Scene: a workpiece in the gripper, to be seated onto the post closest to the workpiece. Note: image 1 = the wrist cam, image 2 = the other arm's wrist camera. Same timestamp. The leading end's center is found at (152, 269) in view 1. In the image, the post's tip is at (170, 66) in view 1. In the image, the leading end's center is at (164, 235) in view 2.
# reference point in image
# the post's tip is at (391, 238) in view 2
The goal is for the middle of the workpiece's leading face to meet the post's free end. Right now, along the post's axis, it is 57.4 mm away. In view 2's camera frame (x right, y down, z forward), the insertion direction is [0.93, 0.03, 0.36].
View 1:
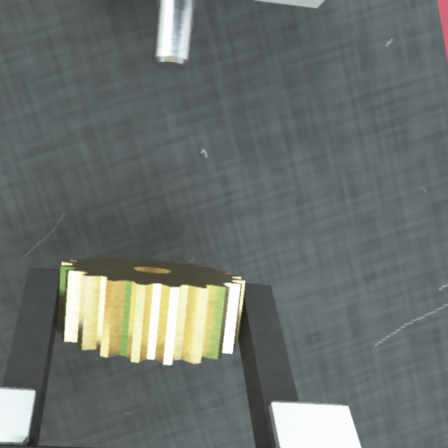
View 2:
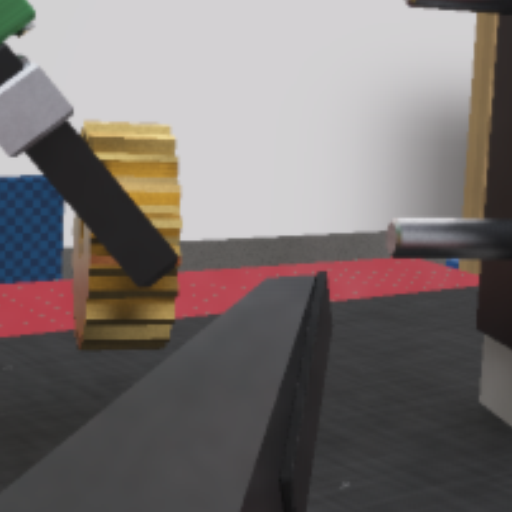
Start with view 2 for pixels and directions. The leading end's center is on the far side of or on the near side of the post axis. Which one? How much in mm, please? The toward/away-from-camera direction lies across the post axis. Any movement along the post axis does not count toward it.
0 mm

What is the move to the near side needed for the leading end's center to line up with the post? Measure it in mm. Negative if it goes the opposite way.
0
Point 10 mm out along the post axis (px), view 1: (167, 103)
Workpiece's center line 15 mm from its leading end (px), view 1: (148, 319)
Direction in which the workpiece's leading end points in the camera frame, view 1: [0.09, -0.99, -0.14]
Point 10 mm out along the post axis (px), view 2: (353, 237)
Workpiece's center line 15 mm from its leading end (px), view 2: (99, 235)
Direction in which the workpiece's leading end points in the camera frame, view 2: [0.93, 0.03, 0.36]
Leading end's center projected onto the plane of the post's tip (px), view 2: (391, 238)
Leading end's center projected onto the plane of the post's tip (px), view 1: (170, 66)
